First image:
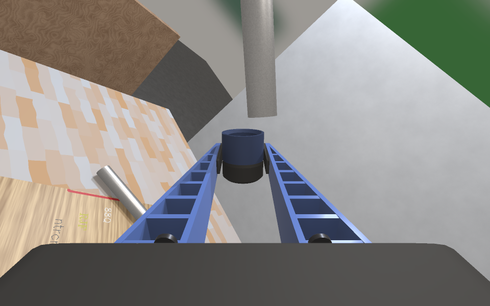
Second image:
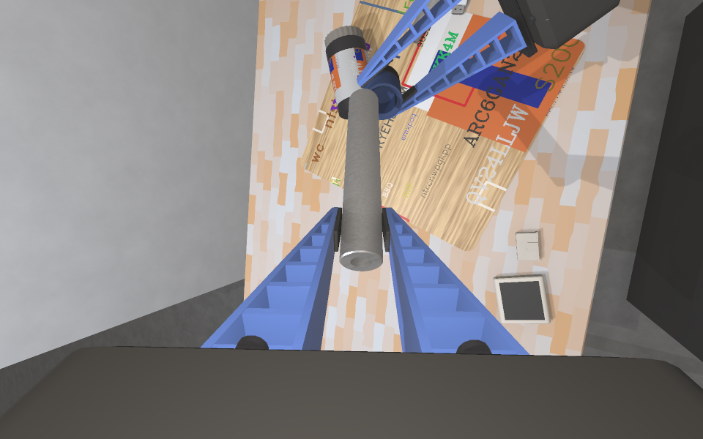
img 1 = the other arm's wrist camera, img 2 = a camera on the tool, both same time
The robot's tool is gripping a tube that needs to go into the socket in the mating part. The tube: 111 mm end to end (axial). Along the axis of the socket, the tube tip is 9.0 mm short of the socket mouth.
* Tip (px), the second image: (363, 101)
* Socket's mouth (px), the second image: (382, 102)
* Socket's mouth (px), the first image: (242, 132)
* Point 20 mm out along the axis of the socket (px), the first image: (242, 98)
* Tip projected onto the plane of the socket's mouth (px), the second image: (363, 94)
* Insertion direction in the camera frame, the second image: [0.03, -0.75, 0.66]
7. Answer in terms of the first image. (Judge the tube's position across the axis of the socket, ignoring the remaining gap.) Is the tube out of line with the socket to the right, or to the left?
right
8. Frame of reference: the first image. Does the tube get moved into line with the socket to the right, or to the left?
left
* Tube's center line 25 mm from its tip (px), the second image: (363, 127)
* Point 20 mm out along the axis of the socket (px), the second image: (383, 119)
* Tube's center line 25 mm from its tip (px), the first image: (260, 74)
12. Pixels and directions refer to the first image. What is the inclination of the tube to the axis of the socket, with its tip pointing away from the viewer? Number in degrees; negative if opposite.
-4
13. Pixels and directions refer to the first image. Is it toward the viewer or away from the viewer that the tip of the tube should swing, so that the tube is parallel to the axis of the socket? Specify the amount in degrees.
4° away
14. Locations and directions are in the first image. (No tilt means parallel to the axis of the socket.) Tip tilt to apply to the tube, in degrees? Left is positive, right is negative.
+4°
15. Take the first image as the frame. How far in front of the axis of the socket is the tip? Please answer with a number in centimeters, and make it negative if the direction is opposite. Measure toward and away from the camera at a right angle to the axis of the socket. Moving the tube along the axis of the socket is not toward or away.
-0.7
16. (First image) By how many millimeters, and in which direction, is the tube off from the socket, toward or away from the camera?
7 mm away from the camera
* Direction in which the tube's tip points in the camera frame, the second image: [0.04, -0.81, 0.58]
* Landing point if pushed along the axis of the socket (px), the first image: (262, 130)
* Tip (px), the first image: (262, 116)
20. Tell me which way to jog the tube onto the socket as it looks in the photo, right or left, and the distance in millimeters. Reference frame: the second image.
Right, 12 millimeters
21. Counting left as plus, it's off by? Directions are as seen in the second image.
12 mm
